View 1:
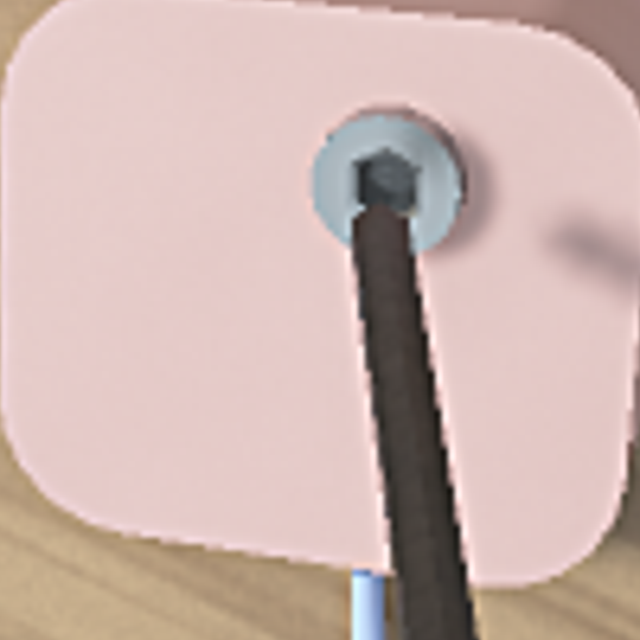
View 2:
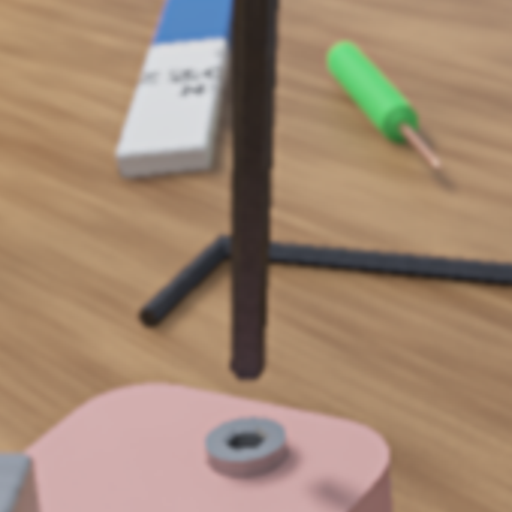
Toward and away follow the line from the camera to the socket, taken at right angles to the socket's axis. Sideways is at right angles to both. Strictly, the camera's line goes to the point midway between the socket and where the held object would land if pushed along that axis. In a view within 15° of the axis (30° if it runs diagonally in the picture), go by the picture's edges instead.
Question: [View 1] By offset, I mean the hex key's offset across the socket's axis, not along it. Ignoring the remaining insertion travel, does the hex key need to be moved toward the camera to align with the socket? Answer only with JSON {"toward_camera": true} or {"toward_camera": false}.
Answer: {"toward_camera": false}
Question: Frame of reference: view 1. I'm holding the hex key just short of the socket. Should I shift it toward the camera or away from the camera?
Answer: I should shift it away from the camera.
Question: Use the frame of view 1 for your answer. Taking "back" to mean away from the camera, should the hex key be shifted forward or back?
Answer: back
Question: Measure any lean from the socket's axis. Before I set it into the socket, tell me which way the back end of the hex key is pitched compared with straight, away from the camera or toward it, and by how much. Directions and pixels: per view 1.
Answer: Away from the camera by 2.1°
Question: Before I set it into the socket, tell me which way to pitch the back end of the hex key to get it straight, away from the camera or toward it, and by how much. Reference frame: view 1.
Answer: Toward the camera by 2.1°
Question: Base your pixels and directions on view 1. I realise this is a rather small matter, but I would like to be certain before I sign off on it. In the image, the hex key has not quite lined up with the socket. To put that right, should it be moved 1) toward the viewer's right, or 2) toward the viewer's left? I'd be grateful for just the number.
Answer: 2
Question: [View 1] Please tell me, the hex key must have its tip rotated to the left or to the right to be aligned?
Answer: To the right.
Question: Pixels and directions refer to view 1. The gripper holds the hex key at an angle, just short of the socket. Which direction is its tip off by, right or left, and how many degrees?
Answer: Left, 18.4 degrees
